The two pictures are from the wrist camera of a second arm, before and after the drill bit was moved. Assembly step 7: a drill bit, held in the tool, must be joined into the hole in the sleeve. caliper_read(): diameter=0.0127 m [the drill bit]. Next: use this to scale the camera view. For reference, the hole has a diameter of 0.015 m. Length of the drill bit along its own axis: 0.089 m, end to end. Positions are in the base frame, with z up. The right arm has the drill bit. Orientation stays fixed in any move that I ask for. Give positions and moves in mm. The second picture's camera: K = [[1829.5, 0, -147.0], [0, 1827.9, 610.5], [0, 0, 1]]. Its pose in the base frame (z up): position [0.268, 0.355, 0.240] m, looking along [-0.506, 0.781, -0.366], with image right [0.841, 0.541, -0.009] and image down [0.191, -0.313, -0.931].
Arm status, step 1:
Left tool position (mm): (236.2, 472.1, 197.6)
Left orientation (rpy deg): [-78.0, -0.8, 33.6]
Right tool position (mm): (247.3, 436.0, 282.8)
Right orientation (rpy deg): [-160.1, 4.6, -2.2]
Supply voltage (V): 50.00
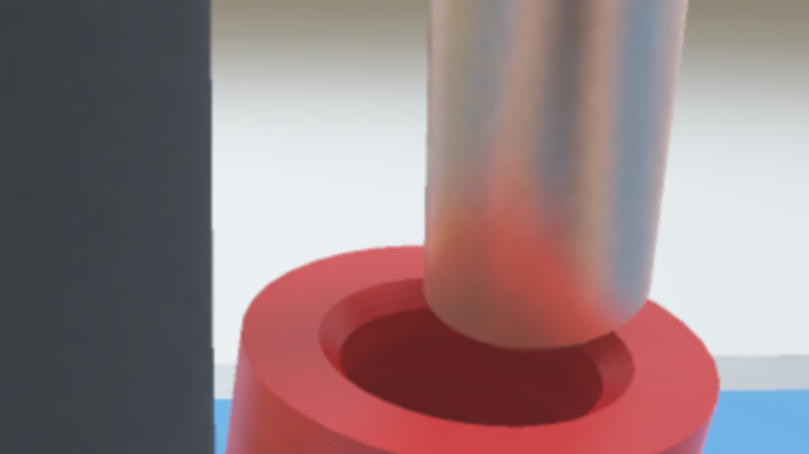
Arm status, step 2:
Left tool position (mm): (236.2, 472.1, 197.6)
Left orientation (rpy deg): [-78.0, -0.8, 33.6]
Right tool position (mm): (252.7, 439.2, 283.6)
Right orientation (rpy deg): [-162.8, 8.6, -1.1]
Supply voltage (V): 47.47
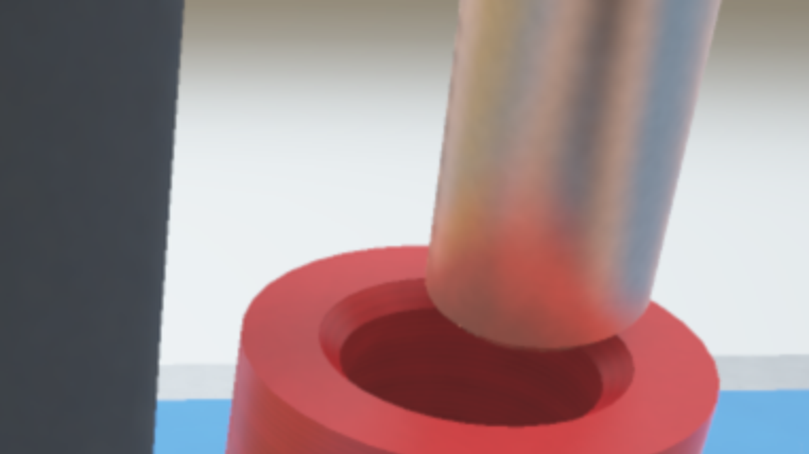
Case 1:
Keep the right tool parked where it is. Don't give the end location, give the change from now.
(0.0, 0.0, 0.0)
